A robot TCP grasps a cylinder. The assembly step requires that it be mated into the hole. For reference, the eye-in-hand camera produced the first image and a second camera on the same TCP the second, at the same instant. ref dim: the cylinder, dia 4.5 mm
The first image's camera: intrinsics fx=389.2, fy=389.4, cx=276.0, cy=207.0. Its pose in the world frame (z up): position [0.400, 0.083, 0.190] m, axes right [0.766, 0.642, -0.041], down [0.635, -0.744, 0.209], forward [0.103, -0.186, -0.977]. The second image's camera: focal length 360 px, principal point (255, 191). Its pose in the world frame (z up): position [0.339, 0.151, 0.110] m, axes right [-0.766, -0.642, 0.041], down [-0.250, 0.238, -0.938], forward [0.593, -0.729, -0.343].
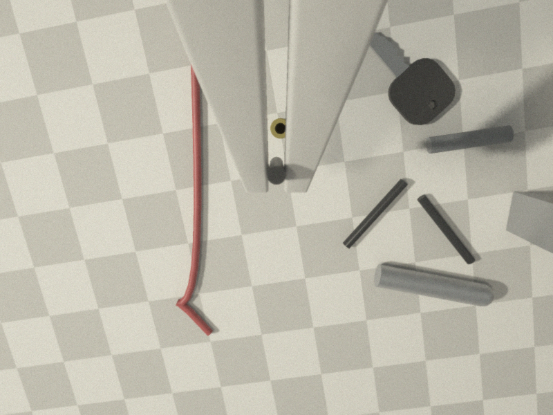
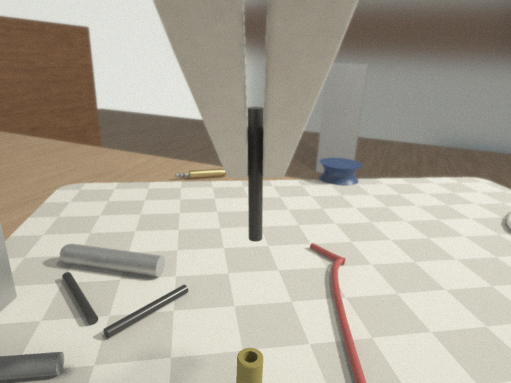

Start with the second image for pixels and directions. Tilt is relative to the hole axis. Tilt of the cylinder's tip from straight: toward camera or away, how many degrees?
Away, 2°

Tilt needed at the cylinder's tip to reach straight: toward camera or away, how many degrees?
Toward, 2°

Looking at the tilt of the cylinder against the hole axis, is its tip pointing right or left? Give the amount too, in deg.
2° right

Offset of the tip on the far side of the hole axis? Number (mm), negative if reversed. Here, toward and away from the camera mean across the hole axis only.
11.3

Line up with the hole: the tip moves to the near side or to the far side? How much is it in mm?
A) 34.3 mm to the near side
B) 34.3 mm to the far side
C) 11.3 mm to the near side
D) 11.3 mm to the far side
C

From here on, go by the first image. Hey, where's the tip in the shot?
(276, 163)

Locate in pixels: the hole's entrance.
(280, 128)

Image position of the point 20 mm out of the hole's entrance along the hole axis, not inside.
(278, 129)

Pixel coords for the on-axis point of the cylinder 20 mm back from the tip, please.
(276, 168)

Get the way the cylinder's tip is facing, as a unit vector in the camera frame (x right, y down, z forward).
[0.00, -0.18, 0.98]

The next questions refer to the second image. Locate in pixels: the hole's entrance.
(250, 356)

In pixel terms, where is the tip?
(255, 238)

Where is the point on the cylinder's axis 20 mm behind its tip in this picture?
(255, 180)

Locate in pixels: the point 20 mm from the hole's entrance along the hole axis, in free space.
(252, 306)

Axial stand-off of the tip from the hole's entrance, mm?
38.2 mm

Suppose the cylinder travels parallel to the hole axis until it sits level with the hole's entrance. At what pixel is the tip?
(251, 332)

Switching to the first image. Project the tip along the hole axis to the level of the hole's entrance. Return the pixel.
(280, 154)

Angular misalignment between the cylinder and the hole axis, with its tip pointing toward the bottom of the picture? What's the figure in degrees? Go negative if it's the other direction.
2

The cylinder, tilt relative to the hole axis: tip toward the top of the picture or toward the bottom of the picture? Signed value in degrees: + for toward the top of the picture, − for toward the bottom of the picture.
-2
